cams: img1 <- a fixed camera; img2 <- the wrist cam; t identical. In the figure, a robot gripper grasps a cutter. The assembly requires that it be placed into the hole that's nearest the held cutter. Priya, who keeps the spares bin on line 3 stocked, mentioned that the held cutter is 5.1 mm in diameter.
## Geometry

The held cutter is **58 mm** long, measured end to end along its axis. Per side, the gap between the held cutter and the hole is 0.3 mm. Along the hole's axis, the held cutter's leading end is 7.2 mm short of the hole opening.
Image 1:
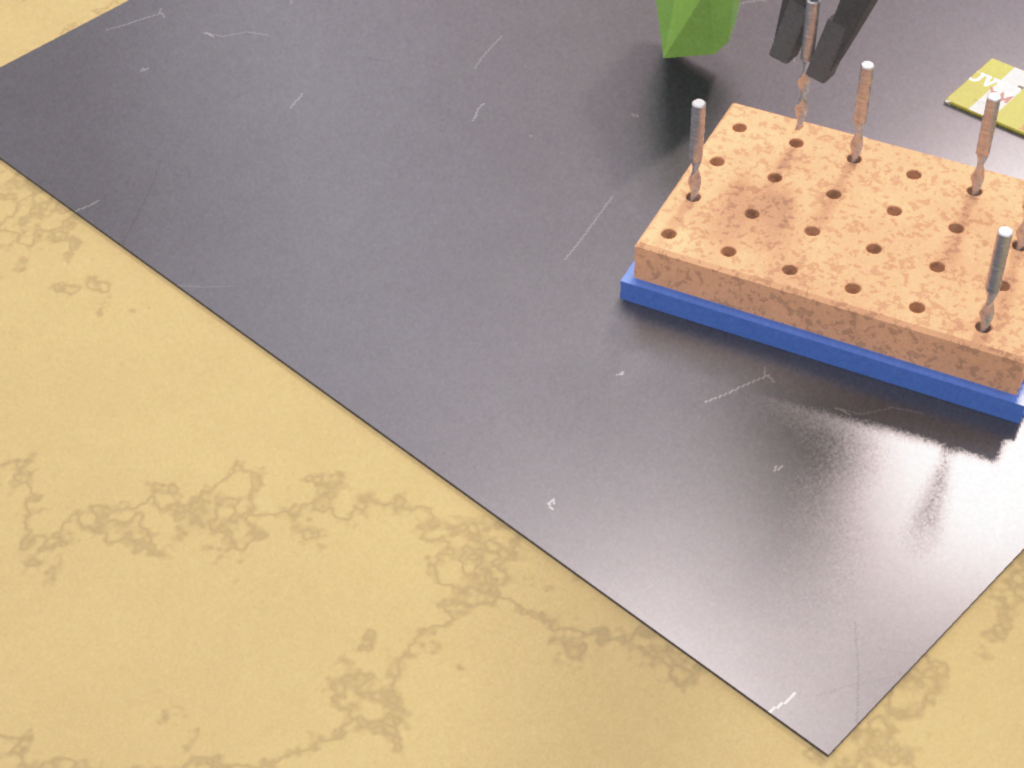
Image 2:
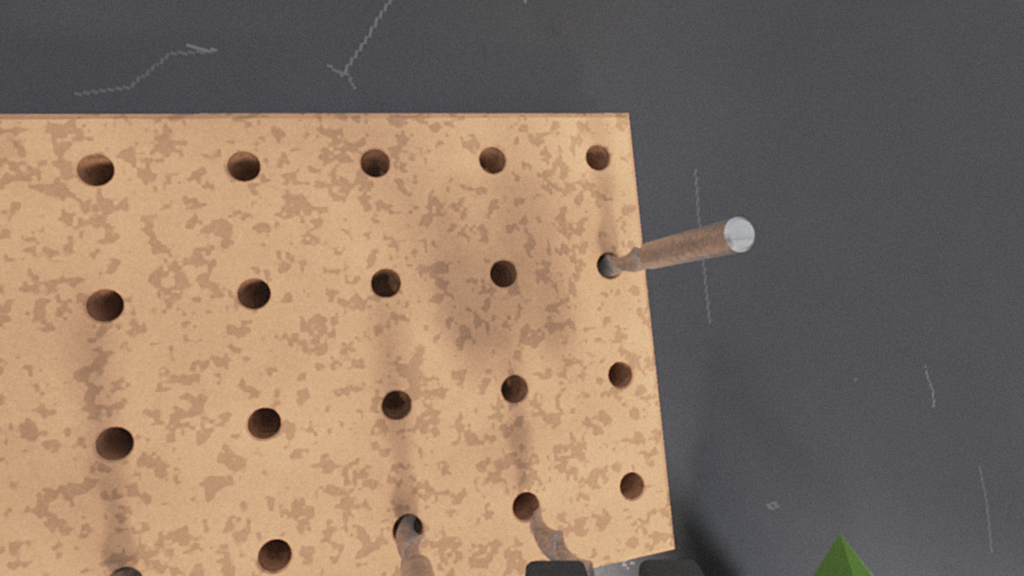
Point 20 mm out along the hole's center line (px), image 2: (559, 544)
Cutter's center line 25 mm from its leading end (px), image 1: (805, 74)
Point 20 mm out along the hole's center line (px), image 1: (800, 101)
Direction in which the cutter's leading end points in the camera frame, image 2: [-0.25, 0.06, 0.97]
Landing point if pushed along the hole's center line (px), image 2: (525, 509)
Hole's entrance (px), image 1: (796, 142)
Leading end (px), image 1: (799, 127)
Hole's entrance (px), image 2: (526, 506)
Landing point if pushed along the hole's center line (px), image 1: (797, 142)
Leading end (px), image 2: (535, 521)
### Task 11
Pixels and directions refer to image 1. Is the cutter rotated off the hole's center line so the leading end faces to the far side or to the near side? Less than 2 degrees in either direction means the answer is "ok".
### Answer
ok
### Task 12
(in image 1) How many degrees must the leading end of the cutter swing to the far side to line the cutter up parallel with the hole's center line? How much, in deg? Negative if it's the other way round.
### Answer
0
